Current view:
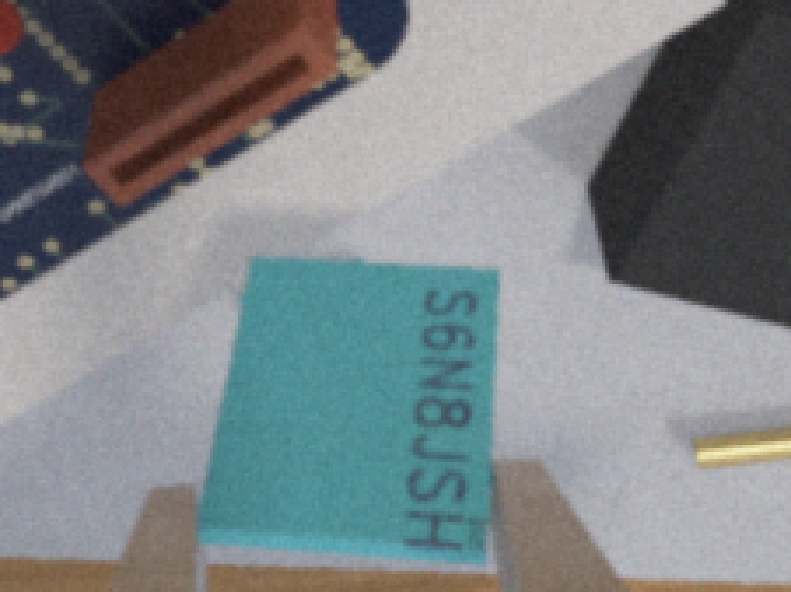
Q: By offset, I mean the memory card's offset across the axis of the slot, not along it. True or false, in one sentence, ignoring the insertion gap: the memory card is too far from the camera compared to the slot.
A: True, it is too far from the camera.

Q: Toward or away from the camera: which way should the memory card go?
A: Toward the camera

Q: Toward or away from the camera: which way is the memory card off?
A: Away from the camera

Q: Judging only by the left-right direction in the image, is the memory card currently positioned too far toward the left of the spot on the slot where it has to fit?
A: No

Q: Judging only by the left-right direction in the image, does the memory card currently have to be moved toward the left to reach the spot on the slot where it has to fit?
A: Yes

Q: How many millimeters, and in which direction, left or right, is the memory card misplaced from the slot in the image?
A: 16.6 mm, right

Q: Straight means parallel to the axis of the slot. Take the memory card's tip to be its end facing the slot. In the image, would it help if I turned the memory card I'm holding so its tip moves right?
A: No

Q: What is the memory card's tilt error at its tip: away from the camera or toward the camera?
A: The tip is off by 6° toward the camera.

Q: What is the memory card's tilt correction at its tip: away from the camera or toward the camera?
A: The tip needs 6° away from the camera.

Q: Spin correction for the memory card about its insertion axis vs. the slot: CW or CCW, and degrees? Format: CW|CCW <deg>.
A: CCW 34

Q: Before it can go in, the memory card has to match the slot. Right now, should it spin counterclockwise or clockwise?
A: counterclockwise
